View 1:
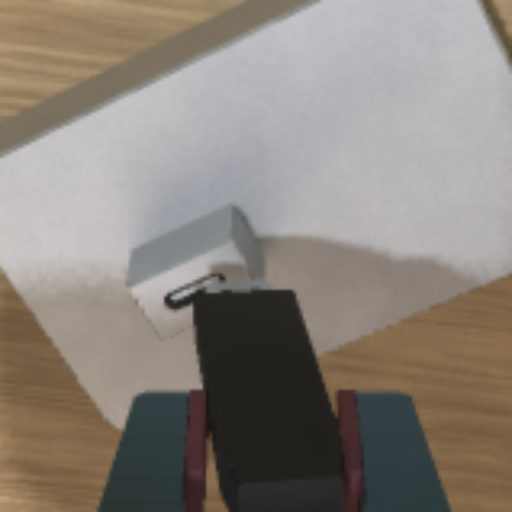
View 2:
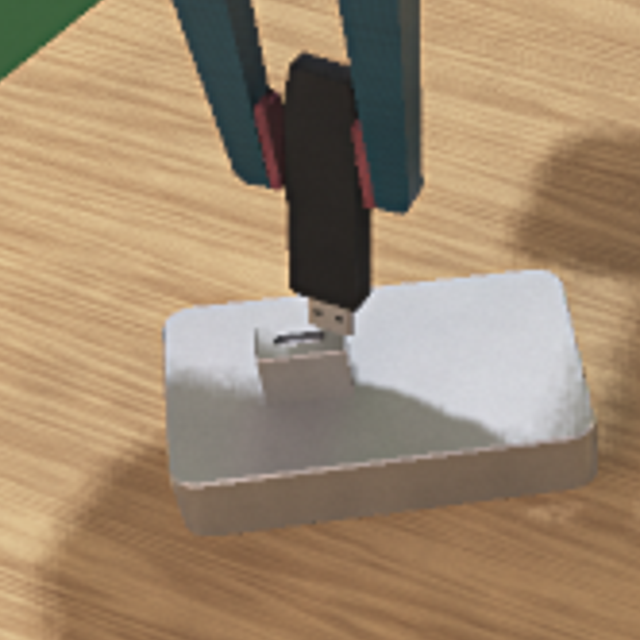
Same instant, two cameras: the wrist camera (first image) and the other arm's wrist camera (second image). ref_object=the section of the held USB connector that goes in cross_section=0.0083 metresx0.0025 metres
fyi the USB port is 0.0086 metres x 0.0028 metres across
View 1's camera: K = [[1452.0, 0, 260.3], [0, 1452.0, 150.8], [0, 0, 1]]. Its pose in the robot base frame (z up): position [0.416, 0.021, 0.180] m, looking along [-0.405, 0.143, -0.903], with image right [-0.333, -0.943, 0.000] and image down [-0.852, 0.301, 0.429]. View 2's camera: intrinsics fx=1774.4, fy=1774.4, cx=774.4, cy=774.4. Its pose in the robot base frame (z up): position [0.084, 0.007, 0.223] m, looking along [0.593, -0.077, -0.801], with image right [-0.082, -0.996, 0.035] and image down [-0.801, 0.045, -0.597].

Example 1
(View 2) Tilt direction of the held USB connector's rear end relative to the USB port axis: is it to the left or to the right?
Right
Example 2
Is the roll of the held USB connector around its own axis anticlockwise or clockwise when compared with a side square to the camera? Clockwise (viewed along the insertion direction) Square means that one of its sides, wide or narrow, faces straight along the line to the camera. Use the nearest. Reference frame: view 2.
Clockwise
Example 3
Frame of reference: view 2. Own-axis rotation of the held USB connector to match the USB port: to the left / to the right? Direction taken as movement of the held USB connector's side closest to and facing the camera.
Right
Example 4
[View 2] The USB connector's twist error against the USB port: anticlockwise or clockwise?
The twist error is clockwise.
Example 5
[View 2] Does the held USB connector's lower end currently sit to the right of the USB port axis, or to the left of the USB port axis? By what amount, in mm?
Right, 5.6 mm
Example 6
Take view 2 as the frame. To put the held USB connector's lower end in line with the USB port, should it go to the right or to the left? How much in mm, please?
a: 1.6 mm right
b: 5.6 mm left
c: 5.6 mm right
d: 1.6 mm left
b
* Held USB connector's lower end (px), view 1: [238, 288]
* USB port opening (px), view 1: [195, 291]
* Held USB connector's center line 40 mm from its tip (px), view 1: [280, 463]
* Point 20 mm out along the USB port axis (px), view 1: [187, 382]
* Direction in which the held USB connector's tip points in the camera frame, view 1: [-0.12, -0.35, 0.93]
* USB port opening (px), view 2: [299, 338]
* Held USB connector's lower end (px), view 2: [331, 327]
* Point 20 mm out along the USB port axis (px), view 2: [277, 239]
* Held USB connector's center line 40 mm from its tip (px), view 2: [327, 111]
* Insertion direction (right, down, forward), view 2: [-0.04, 0.60, 0.80]
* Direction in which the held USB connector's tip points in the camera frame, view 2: [-0.17, 0.63, 0.76]
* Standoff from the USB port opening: 2.2 mm
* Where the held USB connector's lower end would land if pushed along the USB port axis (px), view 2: [333, 338]
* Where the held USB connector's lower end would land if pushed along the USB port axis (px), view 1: [238, 279]
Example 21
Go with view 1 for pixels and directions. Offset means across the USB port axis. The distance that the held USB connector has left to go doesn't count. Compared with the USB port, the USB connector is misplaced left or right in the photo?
Right
